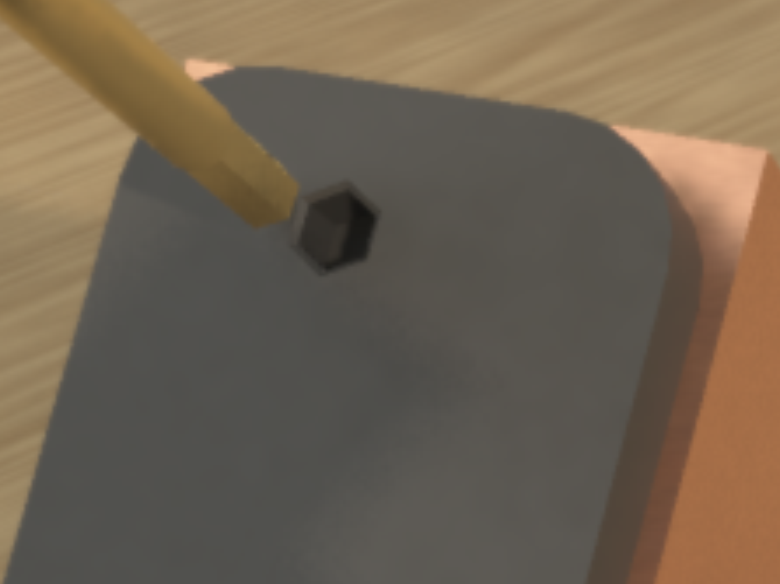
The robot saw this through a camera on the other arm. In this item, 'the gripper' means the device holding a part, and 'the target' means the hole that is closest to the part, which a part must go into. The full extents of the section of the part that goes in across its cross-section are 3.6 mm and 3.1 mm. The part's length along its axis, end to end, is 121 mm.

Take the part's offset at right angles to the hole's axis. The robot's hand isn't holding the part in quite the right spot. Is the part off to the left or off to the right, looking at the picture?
It's off to the left.
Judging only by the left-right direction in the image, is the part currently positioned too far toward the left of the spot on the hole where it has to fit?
Yes
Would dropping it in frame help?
Yes
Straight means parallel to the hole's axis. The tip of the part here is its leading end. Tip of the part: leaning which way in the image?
Left
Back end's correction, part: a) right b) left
b
